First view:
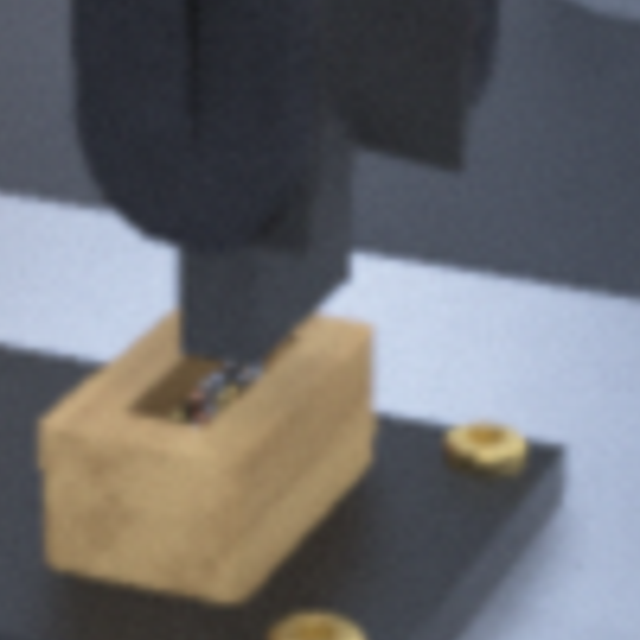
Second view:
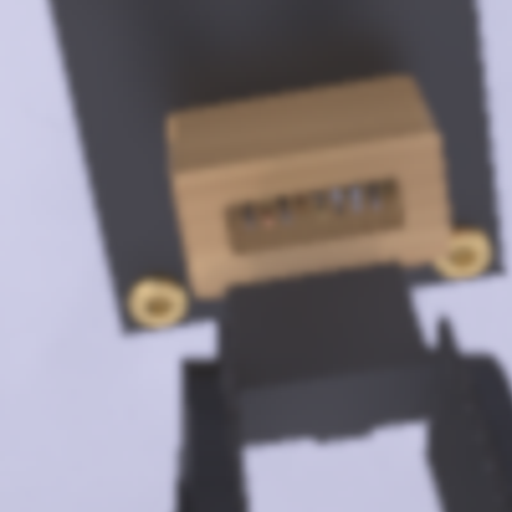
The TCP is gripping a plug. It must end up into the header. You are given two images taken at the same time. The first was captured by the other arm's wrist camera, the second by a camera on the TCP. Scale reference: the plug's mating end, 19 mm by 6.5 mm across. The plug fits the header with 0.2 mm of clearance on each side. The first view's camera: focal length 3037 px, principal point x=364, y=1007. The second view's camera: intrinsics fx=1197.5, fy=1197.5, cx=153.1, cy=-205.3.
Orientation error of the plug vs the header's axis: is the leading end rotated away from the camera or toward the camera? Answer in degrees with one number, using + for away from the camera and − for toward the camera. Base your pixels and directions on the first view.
0

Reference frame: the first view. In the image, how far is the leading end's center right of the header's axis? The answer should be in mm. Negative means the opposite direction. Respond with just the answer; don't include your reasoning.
4

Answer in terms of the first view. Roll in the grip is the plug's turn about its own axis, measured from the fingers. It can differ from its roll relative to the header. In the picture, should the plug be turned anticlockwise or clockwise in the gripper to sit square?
clockwise

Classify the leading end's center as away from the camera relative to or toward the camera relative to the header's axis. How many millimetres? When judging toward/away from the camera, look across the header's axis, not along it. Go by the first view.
Toward, 3 mm

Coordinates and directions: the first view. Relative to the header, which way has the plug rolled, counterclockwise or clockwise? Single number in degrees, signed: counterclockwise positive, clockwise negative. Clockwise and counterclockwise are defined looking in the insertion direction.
-1

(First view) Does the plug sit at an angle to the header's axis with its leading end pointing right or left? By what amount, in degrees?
0°
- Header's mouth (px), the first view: x=214, y=373
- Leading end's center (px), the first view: x=267, y=317
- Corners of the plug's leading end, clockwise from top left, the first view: x=175, y=355, x=276, y=267, x=353, y=281, x=256, y=370
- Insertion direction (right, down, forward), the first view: [-0.03, 0.82, 0.58]
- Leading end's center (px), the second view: x=315, y=294
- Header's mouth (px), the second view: x=314, y=216
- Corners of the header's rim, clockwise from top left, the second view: x=221, y=204, x=399, y=175, x=406, y=229, x=231, y=257
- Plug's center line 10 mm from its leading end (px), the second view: x=331, y=365
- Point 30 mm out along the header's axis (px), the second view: x=368, y=441
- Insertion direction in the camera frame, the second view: [-0.03, -0.30, 0.95]
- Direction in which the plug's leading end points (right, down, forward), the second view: [-0.02, -0.31, 0.95]
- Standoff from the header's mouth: 6 mm
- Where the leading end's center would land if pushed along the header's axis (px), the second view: x=307, y=256
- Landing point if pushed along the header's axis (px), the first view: x=266, y=391
